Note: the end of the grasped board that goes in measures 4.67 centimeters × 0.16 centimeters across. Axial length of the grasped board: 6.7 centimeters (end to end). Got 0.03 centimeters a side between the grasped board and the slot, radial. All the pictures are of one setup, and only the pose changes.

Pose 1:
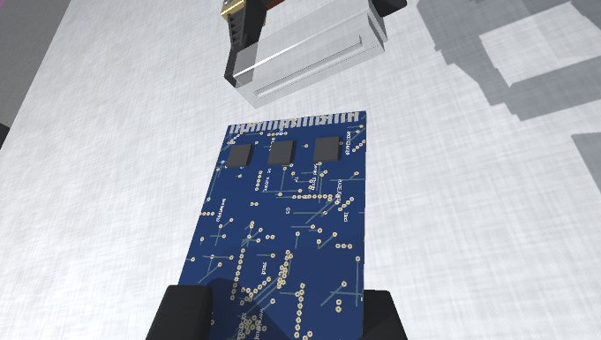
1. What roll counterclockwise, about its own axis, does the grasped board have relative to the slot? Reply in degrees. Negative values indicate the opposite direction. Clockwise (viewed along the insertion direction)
-15

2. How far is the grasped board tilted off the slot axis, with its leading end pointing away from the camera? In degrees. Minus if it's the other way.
-2
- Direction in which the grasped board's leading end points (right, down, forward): [0.17, -0.76, 0.62]

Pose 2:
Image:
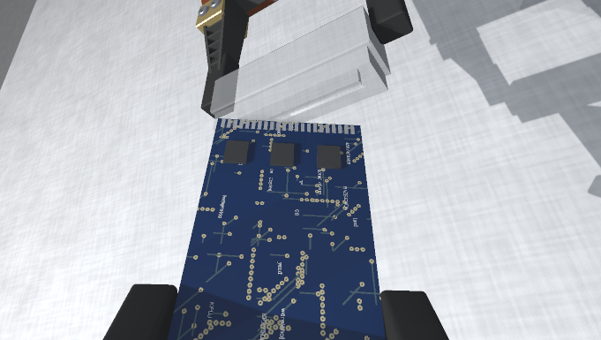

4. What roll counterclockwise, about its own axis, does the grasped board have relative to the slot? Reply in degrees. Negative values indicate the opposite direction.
-34

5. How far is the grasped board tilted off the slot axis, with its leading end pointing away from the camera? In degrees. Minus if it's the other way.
+4
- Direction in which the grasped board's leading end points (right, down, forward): [0.07, -0.74, 0.67]

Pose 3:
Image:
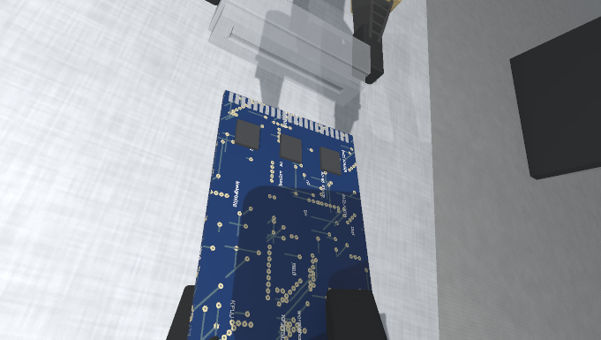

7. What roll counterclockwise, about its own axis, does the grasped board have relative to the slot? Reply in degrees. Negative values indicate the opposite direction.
0
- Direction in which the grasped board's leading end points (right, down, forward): [0.02, -0.79, 0.61]

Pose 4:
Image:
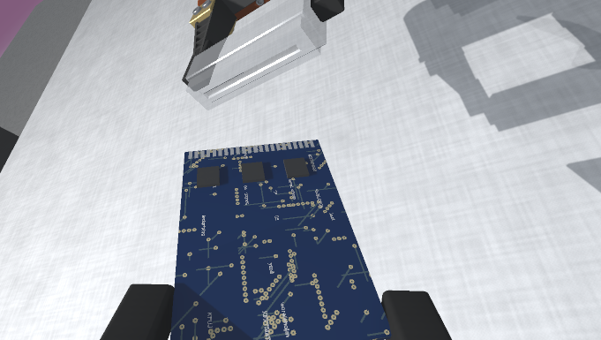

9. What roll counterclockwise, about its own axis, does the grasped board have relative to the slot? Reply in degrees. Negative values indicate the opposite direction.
-36

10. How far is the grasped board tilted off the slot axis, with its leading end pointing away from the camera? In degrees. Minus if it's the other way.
+13
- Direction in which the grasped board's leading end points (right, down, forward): [-0.15, -0.58, 0.80]
